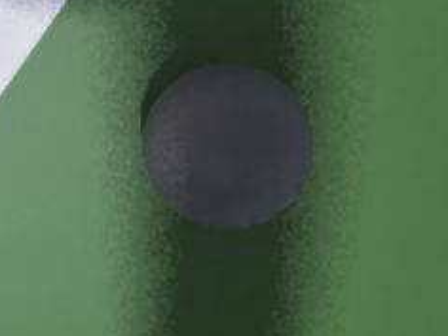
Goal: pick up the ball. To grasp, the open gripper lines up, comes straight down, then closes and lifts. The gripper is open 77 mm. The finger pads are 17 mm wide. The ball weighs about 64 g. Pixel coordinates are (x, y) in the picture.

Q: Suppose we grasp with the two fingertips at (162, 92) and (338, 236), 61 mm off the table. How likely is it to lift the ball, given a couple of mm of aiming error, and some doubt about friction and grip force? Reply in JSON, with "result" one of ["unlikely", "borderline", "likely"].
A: {"result": "unlikely"}
